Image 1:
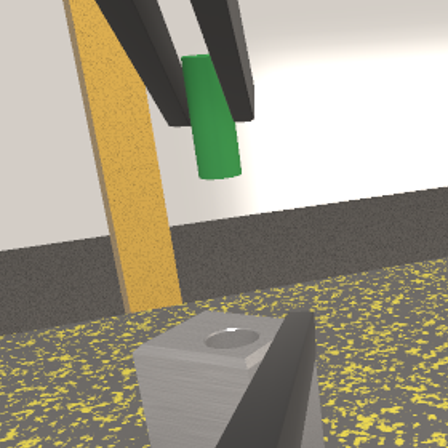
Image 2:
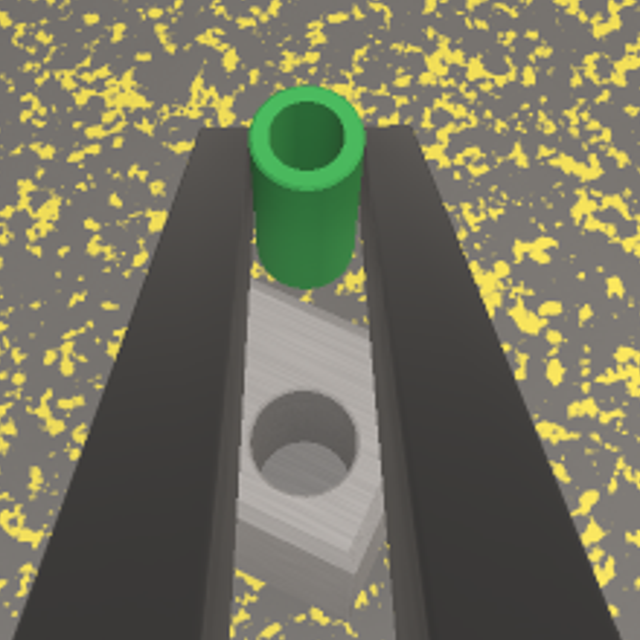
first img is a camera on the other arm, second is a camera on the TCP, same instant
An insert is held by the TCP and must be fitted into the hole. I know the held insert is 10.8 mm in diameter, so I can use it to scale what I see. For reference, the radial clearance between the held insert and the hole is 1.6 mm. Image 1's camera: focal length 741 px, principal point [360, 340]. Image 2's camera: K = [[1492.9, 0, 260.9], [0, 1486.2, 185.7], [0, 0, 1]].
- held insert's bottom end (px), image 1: [220, 175]
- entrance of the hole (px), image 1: [232, 337]
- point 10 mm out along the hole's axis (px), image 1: [226, 300]
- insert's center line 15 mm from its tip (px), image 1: [211, 113]
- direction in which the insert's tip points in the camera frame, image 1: [0.07, 0.92, 0.39]
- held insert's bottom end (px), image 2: [305, 242]
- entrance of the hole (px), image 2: [303, 441]
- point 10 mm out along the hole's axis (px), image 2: [303, 421]
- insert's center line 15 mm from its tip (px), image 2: [306, 191]
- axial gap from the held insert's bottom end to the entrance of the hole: 39.3 mm
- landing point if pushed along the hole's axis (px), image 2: [305, 351]
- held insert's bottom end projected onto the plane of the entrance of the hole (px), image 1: [241, 321]
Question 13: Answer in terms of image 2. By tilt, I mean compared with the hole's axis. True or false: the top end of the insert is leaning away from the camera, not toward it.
False
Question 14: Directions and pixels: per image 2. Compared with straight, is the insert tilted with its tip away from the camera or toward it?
It's tilted with its tip away from the camera.
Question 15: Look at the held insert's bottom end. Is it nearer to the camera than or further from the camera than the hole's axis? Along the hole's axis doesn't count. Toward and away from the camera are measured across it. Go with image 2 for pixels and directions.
further
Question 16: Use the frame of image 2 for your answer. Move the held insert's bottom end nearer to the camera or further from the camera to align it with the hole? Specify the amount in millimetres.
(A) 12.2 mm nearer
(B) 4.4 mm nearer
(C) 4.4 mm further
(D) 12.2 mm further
A
